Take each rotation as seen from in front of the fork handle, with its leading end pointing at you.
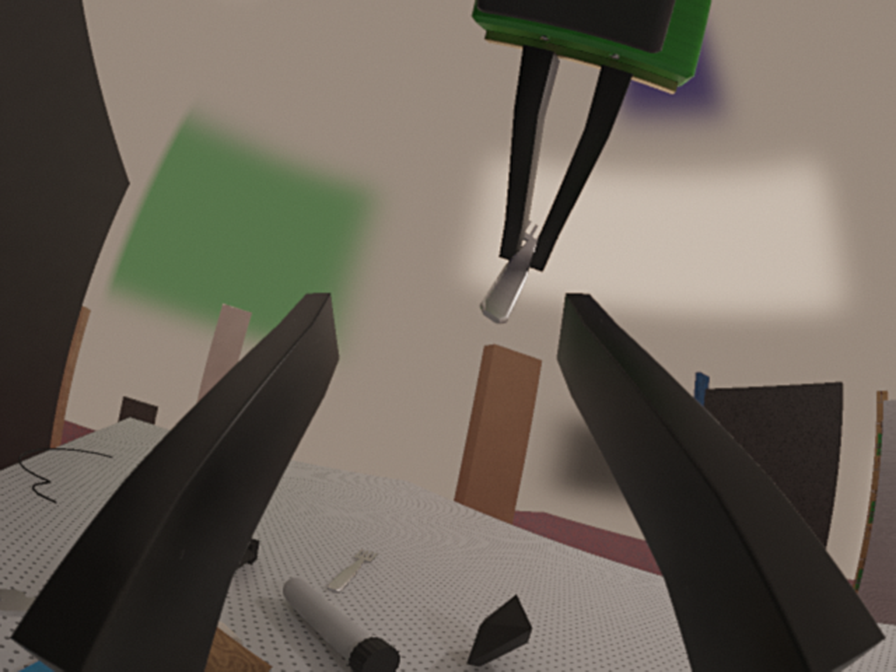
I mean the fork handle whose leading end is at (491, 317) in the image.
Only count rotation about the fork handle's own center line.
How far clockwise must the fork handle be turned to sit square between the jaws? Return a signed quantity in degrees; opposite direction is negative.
-17.3
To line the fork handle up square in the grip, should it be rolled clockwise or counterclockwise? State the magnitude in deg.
counterclockwise, 17.3 degrees
